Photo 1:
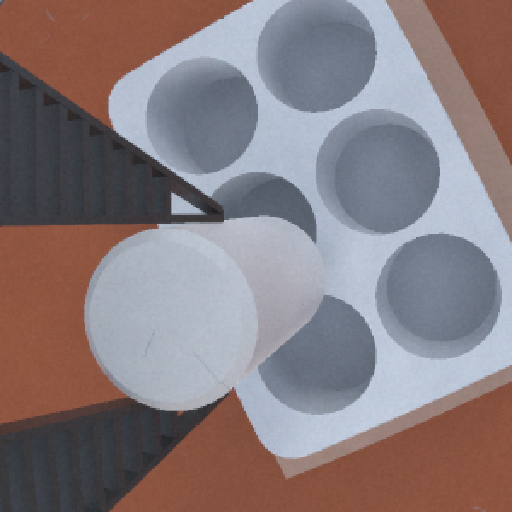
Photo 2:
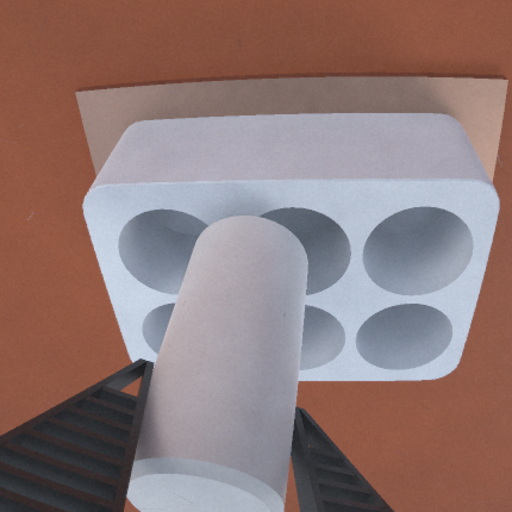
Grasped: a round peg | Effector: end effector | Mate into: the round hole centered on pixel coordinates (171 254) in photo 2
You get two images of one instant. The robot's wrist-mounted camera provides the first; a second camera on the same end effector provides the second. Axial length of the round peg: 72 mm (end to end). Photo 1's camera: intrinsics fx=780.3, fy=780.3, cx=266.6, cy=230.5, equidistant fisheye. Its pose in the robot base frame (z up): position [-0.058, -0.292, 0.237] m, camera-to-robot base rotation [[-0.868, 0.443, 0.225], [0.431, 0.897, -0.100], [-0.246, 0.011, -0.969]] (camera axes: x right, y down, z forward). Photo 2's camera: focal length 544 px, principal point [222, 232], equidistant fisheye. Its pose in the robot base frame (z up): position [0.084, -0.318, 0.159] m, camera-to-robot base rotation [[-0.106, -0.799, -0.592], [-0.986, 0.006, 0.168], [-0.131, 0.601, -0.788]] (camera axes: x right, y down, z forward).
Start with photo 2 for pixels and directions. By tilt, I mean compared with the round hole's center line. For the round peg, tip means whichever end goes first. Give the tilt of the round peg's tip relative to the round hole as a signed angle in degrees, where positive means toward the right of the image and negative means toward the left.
+2°
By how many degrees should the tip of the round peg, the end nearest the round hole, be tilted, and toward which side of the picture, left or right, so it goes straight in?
2° to the left
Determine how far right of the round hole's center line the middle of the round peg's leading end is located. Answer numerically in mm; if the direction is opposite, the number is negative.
+21.7
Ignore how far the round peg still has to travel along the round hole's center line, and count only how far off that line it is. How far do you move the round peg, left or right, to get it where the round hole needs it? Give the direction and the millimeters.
21.7 mm left
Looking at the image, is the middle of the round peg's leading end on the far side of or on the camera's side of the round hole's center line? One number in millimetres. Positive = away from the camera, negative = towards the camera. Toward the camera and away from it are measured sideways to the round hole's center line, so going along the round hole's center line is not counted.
-8.5
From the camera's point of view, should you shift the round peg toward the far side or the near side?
The far side
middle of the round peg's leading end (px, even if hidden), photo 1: [266, 277]
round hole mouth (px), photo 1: [315, 354]
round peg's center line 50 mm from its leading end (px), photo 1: [204, 304]
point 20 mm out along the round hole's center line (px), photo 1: [299, 369]
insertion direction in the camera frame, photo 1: [0.25, -0.01, 0.97]
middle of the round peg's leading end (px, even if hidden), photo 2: [251, 258]
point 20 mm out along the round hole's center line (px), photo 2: [155, 303]
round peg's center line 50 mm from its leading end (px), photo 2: [218, 412]
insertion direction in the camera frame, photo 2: [0.13, -0.60, 0.79]
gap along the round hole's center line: 3.7 mm
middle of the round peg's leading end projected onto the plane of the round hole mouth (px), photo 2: [252, 249]
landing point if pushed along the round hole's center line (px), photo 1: [269, 276]
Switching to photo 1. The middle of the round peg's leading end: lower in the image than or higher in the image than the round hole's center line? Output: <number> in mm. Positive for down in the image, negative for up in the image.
-20.0
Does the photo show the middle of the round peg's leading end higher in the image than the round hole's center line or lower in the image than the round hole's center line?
higher
